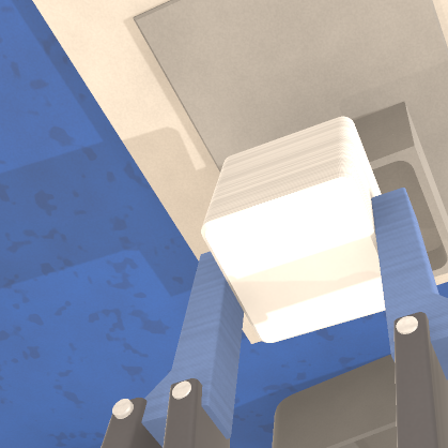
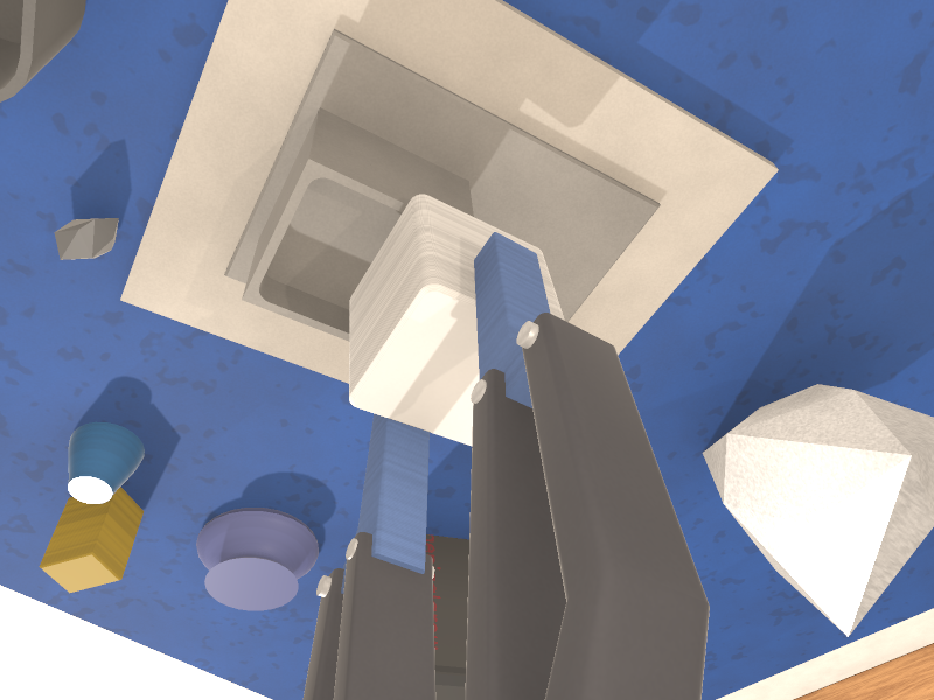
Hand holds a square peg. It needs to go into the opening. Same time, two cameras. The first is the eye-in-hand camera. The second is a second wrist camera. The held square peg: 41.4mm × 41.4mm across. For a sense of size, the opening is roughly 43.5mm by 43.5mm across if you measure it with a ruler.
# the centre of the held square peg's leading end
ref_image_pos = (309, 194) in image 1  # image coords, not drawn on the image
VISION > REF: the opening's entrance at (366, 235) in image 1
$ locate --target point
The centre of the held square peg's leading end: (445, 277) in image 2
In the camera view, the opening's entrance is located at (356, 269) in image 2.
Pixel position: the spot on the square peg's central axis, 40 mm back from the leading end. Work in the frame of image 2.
(460, 372)

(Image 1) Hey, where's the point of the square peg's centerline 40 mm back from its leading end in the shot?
(303, 265)

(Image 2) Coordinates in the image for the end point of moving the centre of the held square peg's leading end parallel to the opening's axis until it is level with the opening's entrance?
(445, 272)

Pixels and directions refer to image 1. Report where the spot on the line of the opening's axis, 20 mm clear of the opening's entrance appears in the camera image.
(369, 272)

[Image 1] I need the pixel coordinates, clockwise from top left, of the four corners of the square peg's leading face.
(225, 160), (347, 116), (390, 226), (276, 262)

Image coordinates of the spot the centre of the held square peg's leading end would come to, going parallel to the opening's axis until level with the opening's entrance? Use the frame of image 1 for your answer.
(310, 190)

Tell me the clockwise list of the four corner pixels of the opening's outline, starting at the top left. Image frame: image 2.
(314, 172), (463, 240), (392, 350), (254, 296)

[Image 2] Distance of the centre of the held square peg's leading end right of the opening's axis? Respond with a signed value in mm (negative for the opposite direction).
+25

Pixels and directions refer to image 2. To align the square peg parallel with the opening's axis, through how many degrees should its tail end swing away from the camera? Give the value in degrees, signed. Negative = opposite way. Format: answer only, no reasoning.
-1

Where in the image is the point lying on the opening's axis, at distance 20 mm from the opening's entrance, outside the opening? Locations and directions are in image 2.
(353, 311)

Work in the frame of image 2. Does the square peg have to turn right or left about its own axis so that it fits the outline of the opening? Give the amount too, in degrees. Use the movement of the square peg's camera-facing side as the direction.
Left, 1°

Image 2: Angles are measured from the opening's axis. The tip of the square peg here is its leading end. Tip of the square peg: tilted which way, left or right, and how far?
3° to the left
